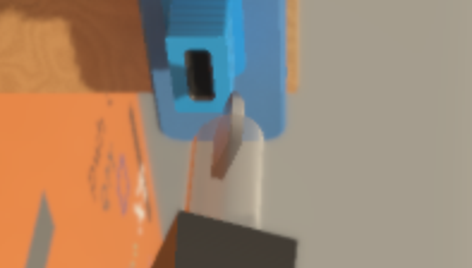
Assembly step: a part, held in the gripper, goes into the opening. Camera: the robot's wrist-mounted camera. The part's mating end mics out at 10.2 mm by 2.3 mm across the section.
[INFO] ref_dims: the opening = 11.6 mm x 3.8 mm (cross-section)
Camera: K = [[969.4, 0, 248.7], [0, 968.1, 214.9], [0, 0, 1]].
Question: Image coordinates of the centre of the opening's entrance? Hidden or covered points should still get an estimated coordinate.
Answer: [199, 76]
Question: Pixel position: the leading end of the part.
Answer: [230, 101]
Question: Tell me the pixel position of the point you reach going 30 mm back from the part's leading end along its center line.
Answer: [220, 234]
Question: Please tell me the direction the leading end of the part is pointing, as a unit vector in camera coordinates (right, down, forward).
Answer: [0.04, -0.78, 0.63]
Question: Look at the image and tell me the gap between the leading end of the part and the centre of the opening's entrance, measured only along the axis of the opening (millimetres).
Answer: 5.7 mm
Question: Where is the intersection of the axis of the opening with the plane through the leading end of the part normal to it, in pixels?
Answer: [197, 98]
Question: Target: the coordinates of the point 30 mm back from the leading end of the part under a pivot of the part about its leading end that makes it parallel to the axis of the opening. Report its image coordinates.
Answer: [220, 234]
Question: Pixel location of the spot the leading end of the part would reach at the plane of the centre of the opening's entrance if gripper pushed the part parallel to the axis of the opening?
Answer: [232, 79]
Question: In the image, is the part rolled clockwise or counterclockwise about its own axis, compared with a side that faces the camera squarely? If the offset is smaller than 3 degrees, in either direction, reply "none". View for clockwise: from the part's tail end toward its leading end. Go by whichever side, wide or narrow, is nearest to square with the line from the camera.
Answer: Clockwise
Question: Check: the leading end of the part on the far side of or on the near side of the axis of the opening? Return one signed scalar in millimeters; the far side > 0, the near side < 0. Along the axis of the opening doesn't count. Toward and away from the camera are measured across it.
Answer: 0.0
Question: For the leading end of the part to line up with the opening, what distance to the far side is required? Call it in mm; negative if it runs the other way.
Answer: 0.0
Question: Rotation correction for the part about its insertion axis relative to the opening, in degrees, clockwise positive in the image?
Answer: -22
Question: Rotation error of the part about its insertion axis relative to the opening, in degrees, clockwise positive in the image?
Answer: +22
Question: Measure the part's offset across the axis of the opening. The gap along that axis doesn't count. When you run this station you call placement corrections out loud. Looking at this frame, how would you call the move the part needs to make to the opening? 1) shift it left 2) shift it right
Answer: 1
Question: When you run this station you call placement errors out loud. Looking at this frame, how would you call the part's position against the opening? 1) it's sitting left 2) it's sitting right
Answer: 2
